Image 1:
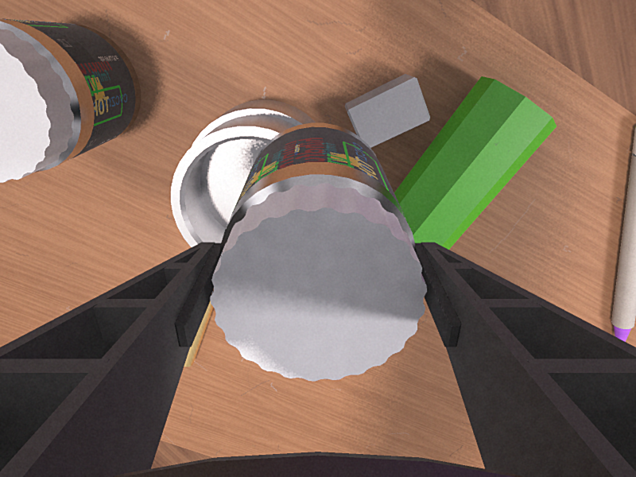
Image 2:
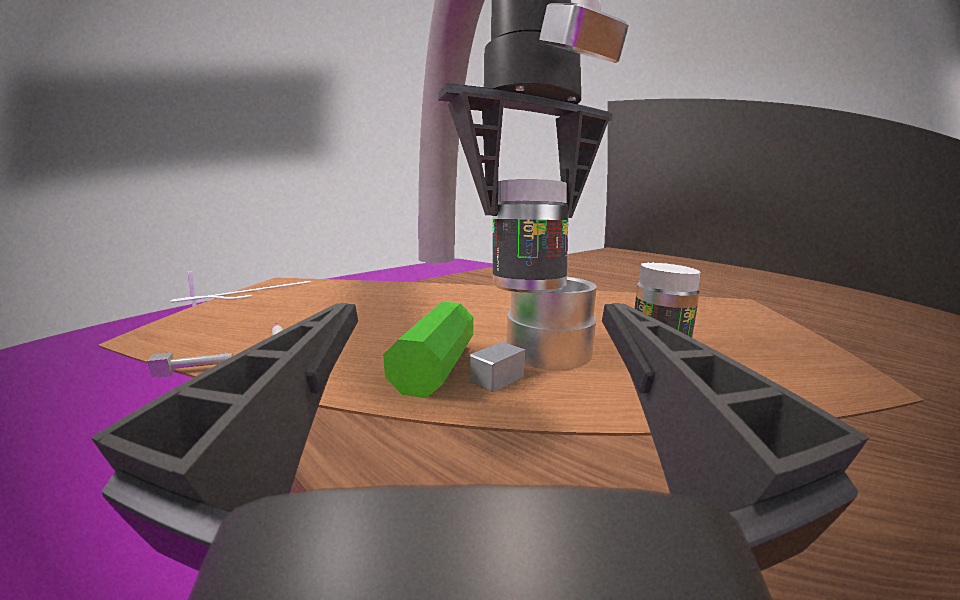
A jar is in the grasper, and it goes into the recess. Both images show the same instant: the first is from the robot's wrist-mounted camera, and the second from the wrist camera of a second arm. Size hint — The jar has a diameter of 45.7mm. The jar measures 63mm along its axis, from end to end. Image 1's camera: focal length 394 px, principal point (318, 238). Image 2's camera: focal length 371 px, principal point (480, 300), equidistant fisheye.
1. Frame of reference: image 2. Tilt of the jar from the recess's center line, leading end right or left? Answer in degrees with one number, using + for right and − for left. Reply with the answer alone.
+2
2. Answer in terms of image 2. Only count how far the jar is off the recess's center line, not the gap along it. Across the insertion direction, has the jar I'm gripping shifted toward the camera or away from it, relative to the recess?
It has shifted toward the camera.
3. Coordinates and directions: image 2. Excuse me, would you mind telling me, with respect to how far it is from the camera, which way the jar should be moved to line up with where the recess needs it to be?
Farther from the camera
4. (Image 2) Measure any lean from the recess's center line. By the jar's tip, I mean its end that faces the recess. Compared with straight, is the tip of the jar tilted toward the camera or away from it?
The tip is tilted 2° toward the camera.
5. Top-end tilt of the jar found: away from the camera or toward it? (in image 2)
The top end is tilted 2° away from the camera.
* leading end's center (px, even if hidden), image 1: (316, 189)
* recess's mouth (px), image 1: (252, 208)
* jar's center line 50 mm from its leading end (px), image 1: (318, 269)
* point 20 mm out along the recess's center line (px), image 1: (242, 233)
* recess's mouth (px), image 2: (554, 283)
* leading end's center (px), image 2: (529, 286)
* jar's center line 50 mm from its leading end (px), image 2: (530, 204)
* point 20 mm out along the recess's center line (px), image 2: (555, 253)
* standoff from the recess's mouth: 0.9 mm
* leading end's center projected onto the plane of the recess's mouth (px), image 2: (529, 287)
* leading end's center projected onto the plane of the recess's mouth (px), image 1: (316, 188)
